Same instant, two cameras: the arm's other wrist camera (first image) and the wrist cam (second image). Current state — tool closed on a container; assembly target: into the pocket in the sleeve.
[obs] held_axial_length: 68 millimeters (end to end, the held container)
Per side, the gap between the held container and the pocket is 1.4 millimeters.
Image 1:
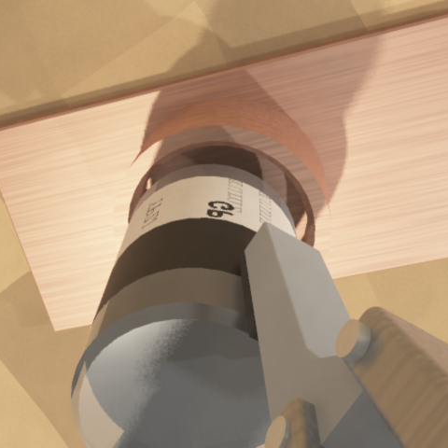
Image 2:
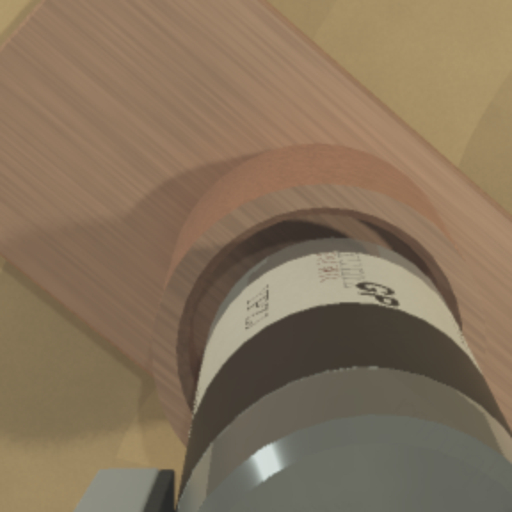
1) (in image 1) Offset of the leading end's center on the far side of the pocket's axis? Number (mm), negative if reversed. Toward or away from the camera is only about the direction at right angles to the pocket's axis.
1.4

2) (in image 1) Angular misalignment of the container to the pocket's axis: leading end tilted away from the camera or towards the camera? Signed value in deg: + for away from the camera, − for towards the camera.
-1

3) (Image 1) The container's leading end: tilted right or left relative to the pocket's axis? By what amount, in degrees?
left, 3°

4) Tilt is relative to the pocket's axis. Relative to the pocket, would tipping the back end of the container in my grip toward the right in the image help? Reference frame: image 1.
No
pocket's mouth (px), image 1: x=220, y=229
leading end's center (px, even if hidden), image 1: x=212, y=238
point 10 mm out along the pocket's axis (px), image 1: x=216, y=246
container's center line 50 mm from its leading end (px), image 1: x=199, y=354
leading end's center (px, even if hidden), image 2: x=332, y=361
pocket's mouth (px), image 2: x=321, y=347
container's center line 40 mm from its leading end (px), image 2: x=351, y=488
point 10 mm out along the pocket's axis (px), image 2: x=324, y=375
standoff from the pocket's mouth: 3.2 mm
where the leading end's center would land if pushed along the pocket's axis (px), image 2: x=331, y=352
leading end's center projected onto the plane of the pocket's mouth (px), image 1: x=213, y=232
